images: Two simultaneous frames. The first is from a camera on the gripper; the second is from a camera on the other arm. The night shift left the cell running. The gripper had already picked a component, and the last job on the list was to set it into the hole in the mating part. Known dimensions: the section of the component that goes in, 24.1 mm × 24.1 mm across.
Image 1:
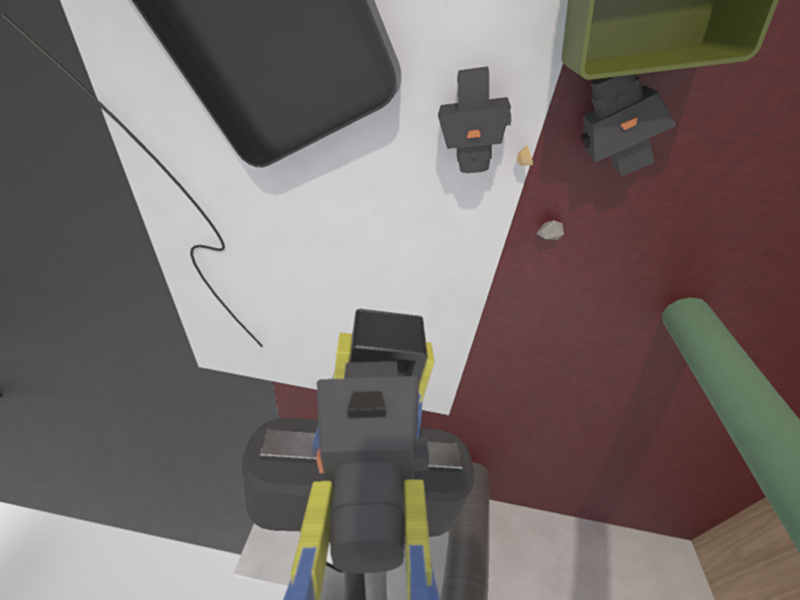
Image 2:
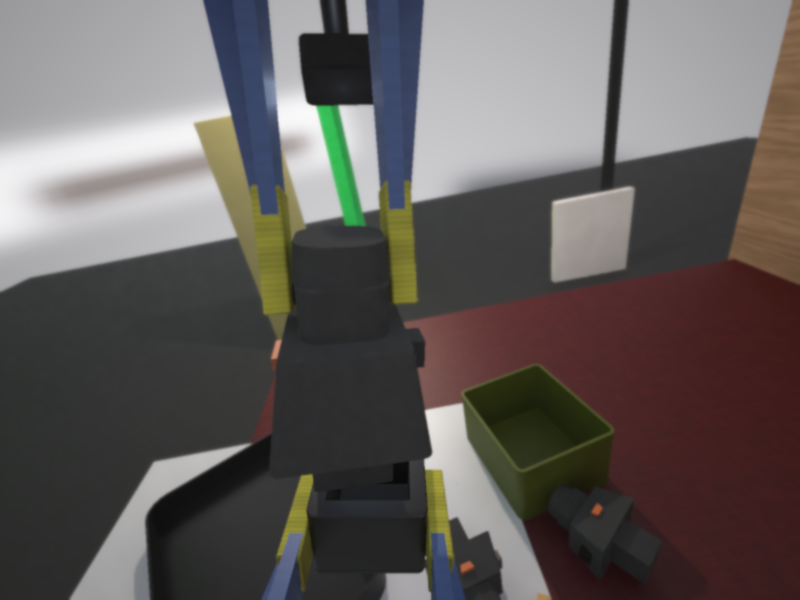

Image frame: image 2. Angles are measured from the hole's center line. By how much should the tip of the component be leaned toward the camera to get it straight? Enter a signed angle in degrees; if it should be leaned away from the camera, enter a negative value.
-2°

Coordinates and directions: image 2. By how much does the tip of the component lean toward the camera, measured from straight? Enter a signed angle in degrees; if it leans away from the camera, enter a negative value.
2°

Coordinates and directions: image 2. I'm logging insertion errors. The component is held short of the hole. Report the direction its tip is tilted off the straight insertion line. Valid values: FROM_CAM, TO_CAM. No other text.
TO_CAM

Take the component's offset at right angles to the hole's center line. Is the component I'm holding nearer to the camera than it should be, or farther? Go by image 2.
It's farther than it should be.

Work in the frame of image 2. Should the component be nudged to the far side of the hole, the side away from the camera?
No

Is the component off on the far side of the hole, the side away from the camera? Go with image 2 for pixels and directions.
Yes

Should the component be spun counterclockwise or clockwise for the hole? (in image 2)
Clockwise

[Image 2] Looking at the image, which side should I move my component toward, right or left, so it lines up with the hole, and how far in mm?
Right, 6 mm

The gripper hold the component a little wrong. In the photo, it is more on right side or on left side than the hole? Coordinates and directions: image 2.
Left side

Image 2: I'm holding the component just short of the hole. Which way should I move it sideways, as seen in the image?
Right.
